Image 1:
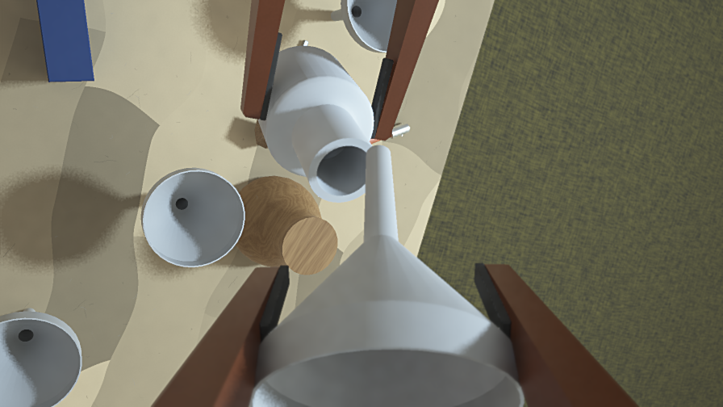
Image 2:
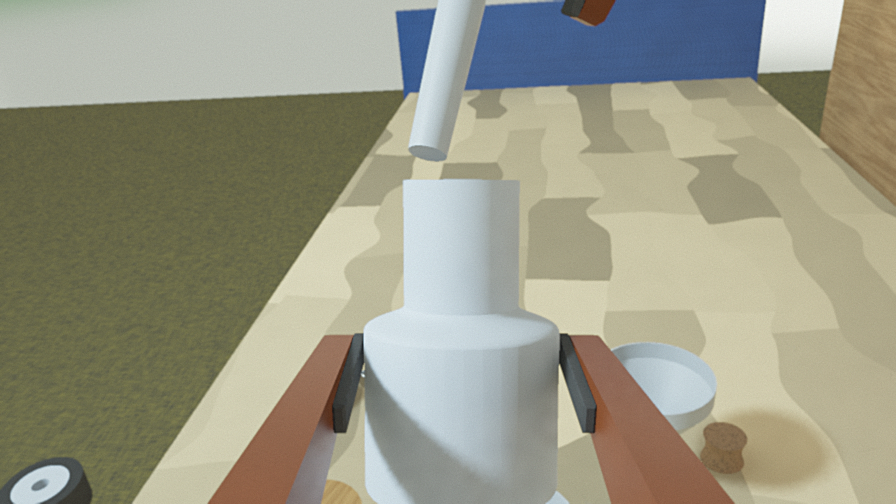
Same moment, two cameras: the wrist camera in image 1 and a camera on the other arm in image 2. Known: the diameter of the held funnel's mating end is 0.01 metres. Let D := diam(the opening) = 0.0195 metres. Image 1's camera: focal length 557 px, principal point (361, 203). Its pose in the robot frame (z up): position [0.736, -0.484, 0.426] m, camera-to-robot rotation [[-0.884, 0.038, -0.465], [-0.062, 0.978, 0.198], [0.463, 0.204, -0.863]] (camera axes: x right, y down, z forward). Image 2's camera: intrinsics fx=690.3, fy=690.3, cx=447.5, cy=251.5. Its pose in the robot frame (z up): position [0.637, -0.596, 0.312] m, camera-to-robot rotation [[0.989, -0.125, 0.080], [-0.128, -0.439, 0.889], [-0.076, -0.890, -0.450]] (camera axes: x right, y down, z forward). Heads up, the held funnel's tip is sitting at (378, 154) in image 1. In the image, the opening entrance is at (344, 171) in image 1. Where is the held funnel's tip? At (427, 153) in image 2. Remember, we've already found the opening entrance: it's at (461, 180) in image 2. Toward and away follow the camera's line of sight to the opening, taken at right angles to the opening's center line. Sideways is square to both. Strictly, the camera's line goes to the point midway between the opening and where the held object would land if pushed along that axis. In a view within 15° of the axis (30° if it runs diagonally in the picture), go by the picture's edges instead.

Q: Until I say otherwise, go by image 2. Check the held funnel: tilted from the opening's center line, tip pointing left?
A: Yes

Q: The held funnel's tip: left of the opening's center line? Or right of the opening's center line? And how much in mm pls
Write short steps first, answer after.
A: Tip at (427, 153), opening at (461, 180)
Gap along the axis ≈ 5.2 mm
Pushed straight in, it lands at (427, 179)
Its miss has a component of 34.0 px left
Scale that way ≈ 4.79 px/mm
Offset = 34.0 / 4.79 = 7.1 mm
Answer: Left, 7.1 mm

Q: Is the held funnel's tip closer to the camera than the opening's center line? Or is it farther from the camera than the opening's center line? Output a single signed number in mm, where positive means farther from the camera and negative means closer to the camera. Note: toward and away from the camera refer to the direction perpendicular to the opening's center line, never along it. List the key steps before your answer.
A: Image 2: tip at (427, 153), opening at (461, 180)
Image 1: tip at (378, 154), opening at (344, 171)
Let g be the gap along the axis, d the offset away from image 2's camera, and s the offset to the right in image 2
s ≈ -7.1 mm
In image 2 it looks 5.4 mm out along the axis: 1.0 g - 0.01 d = 5.4
In image 1 it looks 12.4 mm across the axis (right is positive): -0.67 d - 0.74 s = 12.4
Solving: g = 5.3 mm, d = -10.7 mm
Answer: -10.7

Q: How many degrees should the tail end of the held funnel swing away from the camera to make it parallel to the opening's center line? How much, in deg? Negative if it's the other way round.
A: -19
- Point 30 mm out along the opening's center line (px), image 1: (372, 221)
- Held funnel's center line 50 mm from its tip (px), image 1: (382, 282)
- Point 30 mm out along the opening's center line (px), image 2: (461, 38)
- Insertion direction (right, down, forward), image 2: [0.00, 1.00, 0.09]
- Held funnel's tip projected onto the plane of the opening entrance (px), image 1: (373, 146)

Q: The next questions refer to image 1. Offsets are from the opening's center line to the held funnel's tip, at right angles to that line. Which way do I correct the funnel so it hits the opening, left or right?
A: left
